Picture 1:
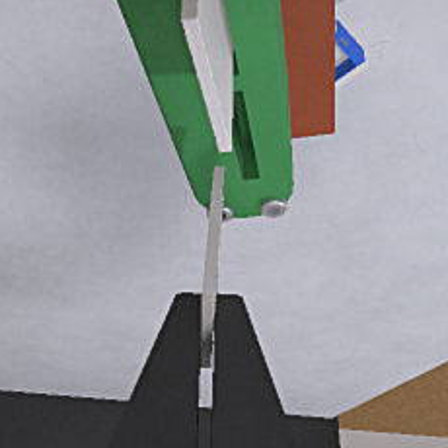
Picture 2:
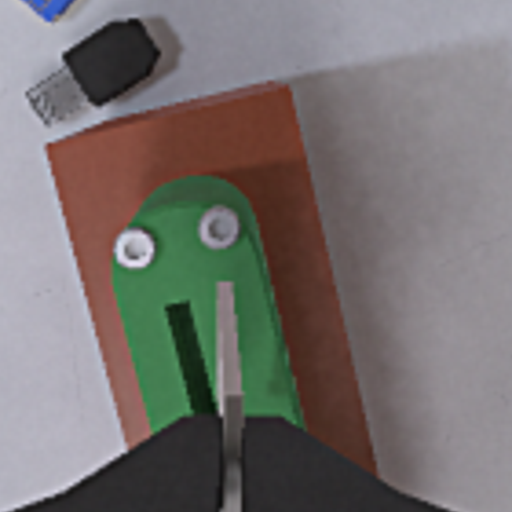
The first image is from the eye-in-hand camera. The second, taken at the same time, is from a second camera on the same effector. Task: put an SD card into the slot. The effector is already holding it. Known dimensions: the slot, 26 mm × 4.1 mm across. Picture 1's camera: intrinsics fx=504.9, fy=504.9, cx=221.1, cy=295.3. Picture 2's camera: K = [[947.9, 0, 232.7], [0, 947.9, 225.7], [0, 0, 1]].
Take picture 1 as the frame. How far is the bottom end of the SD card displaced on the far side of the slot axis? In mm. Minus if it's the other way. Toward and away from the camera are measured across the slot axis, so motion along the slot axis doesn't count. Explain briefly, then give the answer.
Picture 1: leading end at (217, 211), slot at (242, 140)
Picture 2: leading end at (224, 354), slot at (195, 377)
Let g be the gap along the axis, d the offset away from picture 1's camera, and s the offset to the right in picture 1
s ≈ -5.2 mm
In picture 1 it looks 14.6 mm out along the axis: 0.72 g + 0.69 d + 0.02 s = 14.6
In picture 2 it looks -3.9 mm out along the axis: 0.32 g - 0.94 d + 0.16 s = -3.9
Solving: g = 13.0 mm, d = 7.7 mm
=> 7.7
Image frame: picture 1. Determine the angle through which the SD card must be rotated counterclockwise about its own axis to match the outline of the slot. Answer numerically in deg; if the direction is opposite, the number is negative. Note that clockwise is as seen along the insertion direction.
14
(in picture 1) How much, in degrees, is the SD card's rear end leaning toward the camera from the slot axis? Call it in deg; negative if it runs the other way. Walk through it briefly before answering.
If it were straight, the SD card would be seen about 54° from end-on
It's seen about 43° from end-on
Its rear end leans 54 - 43 = 11° toward the camera, so its leading end points away from the camera
=> 11
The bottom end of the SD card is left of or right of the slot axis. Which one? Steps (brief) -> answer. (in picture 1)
Leading end at (217, 211), slot at (242, 140)
Gap along the axis ≈ 12.9 mm
Pushed straight in, it lands at (218, 164)
Its miss has a component of 23.6 px left
Scale that way ≈ 4.54 px/mm
Offset = 23.6 / 4.54 = 5.2 mm
=> left
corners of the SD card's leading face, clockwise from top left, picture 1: (214, 165), (224, 166), (219, 249), (210, 248)
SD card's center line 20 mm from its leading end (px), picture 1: (211, 282)
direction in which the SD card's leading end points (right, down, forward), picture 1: [0.05, -0.79, 0.61]
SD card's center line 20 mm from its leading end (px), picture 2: (229, 427)
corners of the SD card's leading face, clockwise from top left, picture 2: (217, 281), (231, 281), (231, 423), (217, 423)
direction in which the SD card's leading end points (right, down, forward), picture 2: [-0.04, -0.35, 0.93]
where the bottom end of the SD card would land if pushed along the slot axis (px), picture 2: (225, 330)
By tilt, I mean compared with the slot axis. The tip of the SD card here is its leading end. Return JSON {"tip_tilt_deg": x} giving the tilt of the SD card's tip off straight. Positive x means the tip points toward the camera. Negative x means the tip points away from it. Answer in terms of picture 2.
{"tip_tilt_deg": 11}
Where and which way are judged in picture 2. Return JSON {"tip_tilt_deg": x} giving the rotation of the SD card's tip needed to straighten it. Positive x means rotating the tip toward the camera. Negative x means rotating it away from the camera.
{"tip_tilt_deg": -11}
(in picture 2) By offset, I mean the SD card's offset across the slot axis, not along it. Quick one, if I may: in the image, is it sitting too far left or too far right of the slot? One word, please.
right
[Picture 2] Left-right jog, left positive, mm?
4.2 mm
